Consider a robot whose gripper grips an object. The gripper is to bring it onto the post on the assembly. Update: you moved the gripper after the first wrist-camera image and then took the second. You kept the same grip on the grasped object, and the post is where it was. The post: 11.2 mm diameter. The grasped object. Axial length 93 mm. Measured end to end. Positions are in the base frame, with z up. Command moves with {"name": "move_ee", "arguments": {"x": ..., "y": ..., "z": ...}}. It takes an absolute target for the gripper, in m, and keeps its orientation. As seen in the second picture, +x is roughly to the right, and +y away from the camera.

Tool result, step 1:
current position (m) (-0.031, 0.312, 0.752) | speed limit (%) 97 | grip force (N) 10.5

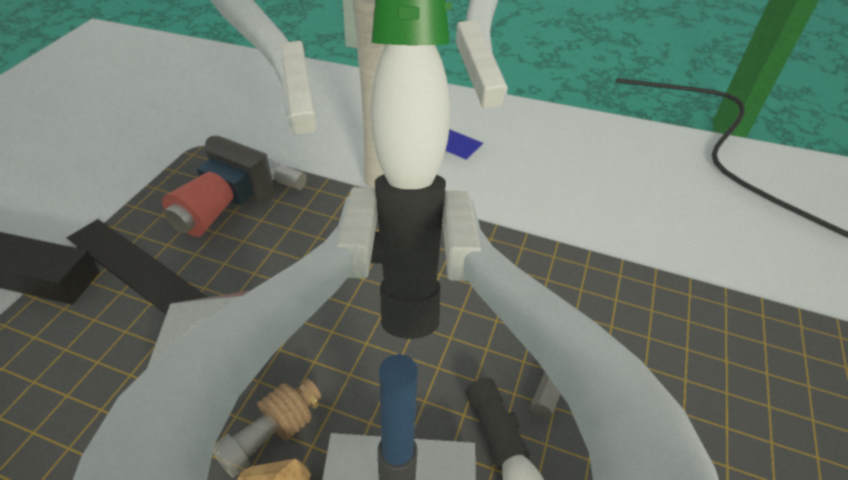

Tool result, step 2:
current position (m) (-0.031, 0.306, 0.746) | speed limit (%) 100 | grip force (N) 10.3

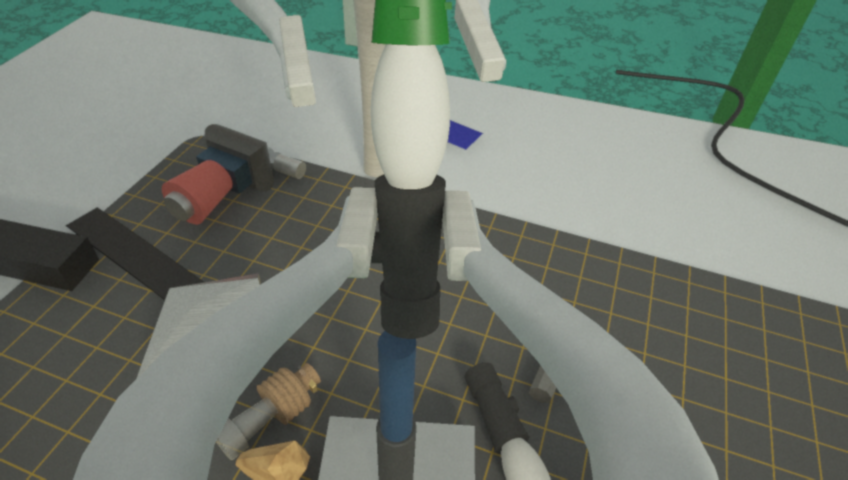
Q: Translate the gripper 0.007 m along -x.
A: {"name": "move_ee", "arguments": {"x": -0.038, "y": 0.306, "z": 0.746}}

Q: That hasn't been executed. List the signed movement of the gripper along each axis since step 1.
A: (0.000, -0.006, -0.006)

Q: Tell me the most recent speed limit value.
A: 100%

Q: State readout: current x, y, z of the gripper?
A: (-0.031, 0.306, 0.746)
